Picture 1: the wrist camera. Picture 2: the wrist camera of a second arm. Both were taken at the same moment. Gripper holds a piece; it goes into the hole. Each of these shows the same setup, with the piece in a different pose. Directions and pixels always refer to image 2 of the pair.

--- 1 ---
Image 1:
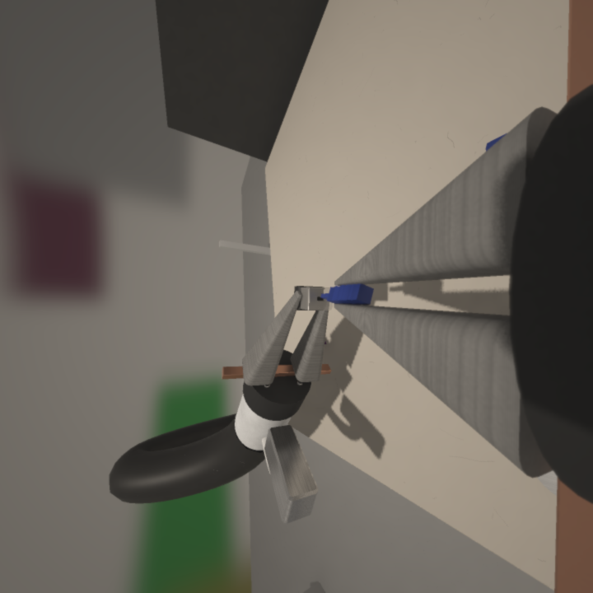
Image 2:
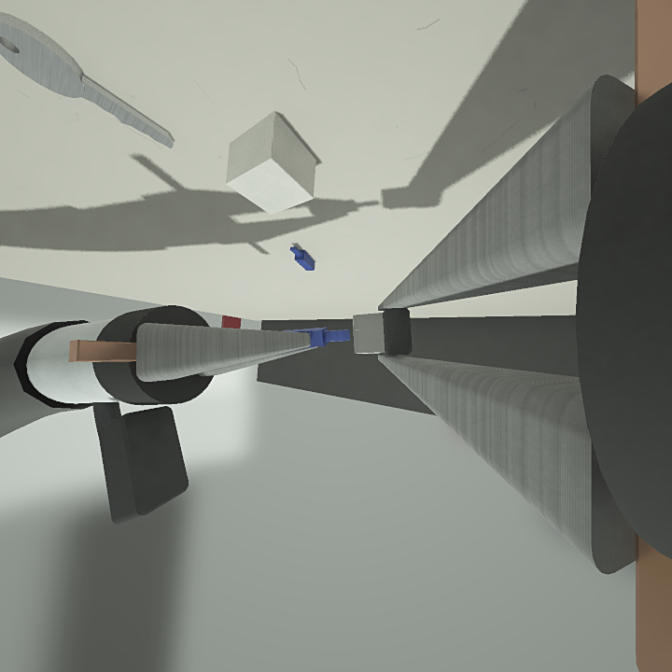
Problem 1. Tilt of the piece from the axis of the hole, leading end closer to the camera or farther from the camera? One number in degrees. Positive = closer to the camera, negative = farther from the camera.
3
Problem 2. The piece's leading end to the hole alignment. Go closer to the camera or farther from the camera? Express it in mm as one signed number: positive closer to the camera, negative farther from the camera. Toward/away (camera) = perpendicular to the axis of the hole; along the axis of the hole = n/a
1.6
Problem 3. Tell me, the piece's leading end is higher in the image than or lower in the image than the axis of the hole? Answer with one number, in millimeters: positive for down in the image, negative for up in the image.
-0.6
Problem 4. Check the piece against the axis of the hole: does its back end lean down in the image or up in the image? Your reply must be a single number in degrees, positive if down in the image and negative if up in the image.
0
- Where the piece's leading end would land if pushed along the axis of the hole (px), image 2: [356, 334]

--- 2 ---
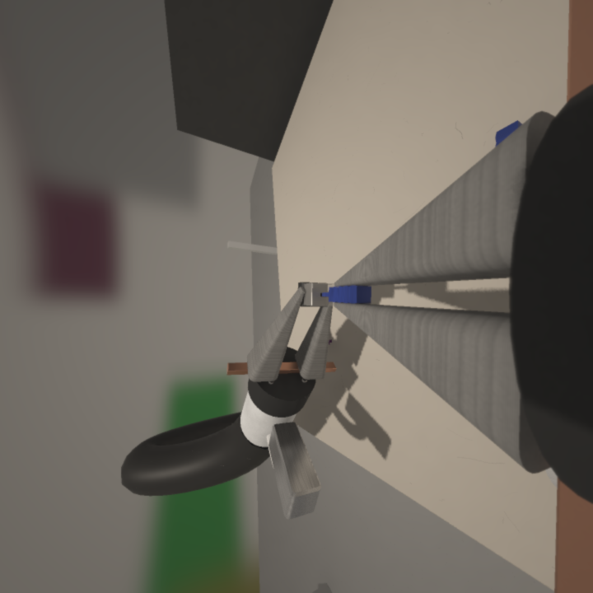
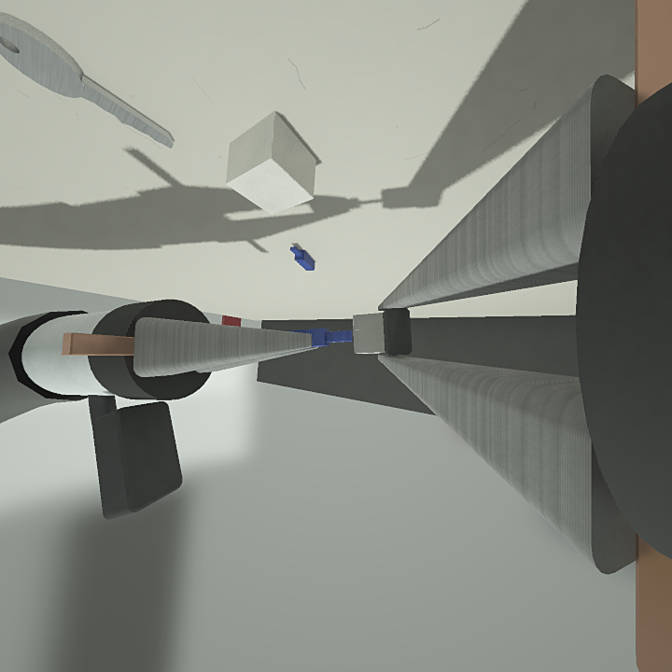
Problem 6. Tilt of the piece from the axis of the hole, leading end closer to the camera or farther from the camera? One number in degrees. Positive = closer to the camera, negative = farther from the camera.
0
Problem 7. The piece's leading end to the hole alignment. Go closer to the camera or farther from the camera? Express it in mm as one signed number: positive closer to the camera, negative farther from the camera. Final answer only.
0.0
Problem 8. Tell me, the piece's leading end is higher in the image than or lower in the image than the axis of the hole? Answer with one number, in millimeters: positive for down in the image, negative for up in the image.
0.0
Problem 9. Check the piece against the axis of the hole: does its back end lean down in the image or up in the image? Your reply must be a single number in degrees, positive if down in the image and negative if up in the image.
0
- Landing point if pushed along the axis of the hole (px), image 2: [356, 335]

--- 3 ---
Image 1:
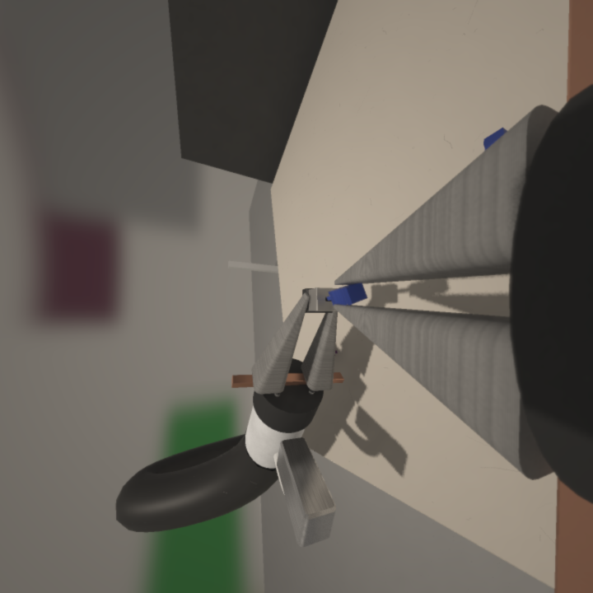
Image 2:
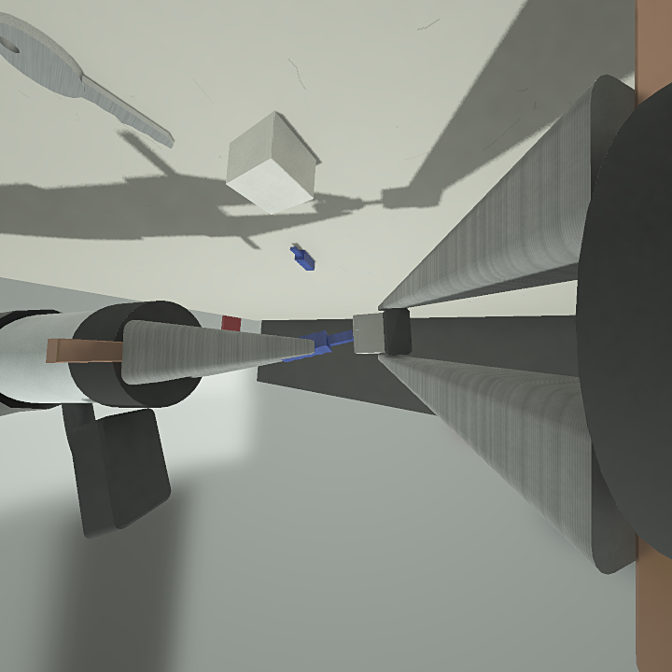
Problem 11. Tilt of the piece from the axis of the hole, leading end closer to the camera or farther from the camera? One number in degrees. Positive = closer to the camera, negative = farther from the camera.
-3
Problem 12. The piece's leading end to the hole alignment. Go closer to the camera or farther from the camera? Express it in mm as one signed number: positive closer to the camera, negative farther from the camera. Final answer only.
1.2
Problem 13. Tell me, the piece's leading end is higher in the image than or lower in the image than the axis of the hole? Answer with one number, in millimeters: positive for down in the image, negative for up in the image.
-0.3
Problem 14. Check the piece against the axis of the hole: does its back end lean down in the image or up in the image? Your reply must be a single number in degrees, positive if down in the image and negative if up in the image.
10
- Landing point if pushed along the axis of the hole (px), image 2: [356, 335]

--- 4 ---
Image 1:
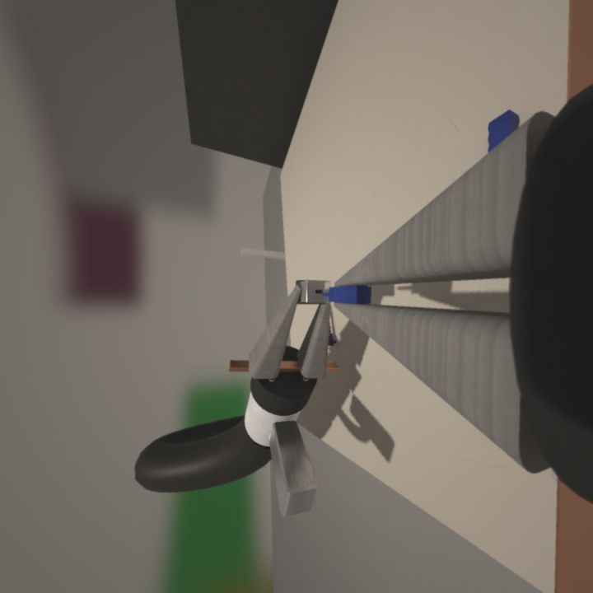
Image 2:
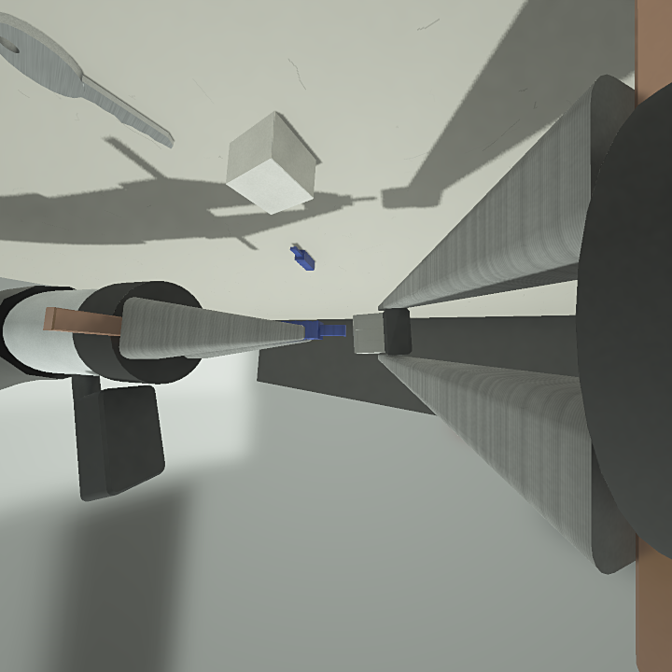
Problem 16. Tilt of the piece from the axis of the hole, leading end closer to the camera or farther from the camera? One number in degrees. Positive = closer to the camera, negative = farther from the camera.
-1
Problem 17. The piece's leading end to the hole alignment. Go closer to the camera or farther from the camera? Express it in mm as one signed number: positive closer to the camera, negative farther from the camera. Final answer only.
-2.1
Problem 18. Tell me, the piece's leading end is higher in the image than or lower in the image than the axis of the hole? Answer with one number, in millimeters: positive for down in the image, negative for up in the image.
-3.0
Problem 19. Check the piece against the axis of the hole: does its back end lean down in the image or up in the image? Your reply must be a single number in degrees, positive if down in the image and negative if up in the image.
-4
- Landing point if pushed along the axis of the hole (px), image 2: [355, 330]

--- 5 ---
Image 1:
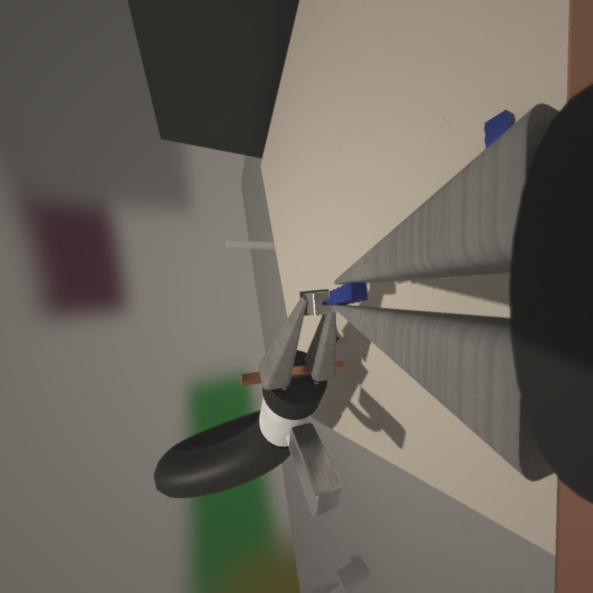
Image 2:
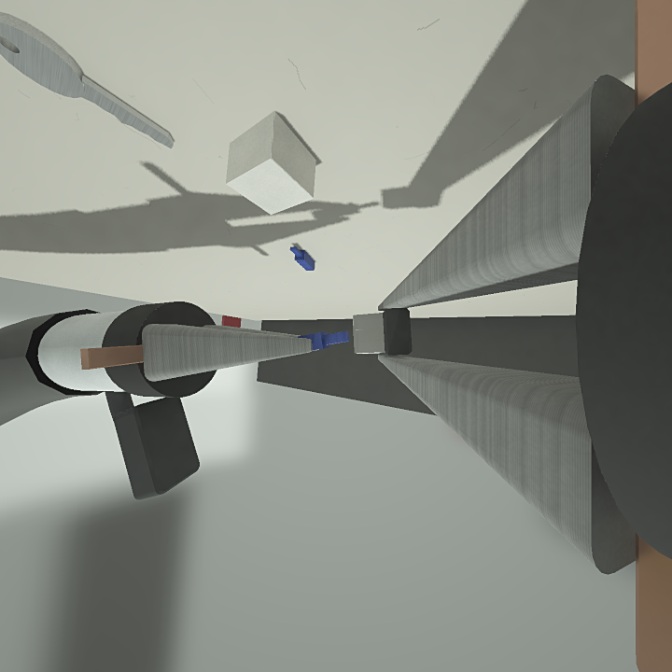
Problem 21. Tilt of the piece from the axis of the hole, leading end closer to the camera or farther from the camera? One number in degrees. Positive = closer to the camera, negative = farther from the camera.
9
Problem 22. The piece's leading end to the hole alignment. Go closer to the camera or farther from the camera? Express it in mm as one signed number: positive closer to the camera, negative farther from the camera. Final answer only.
1.8
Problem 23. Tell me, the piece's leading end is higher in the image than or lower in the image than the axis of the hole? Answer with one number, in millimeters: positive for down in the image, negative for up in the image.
0.0
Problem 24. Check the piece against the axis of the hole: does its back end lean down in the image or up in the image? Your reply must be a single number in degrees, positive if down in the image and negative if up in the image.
6
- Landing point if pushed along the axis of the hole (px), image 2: [356, 335]

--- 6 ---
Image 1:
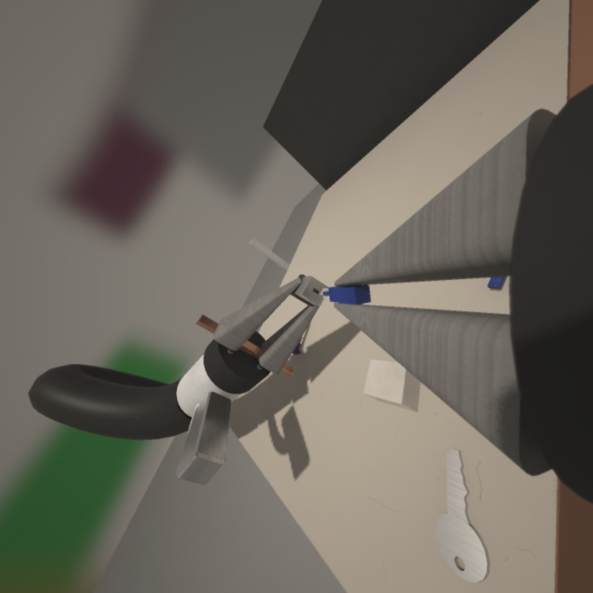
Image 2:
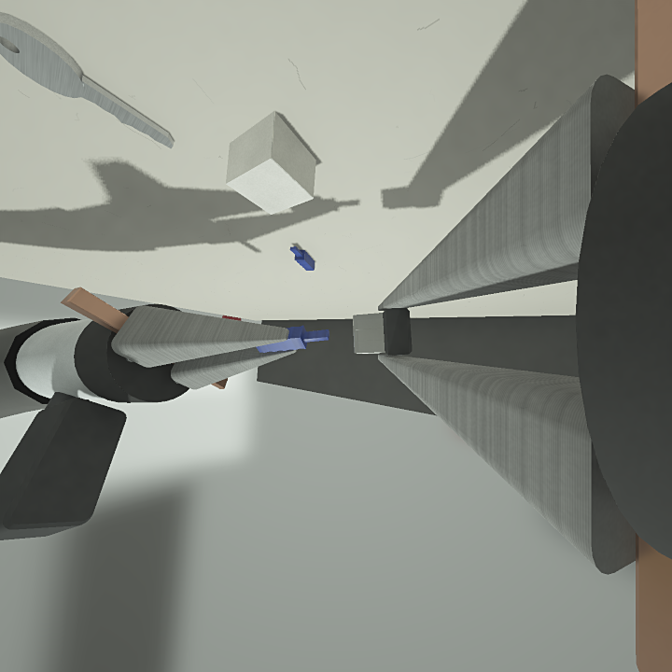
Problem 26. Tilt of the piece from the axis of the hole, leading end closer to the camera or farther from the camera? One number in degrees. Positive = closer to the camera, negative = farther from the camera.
-1
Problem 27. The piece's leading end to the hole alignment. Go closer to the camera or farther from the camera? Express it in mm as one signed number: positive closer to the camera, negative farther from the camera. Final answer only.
-0.3
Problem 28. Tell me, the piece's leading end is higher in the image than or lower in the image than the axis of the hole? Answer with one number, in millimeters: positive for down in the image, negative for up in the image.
-1.4
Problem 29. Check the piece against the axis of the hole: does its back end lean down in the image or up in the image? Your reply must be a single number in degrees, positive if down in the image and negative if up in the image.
2
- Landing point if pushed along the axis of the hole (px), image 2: [355, 332]
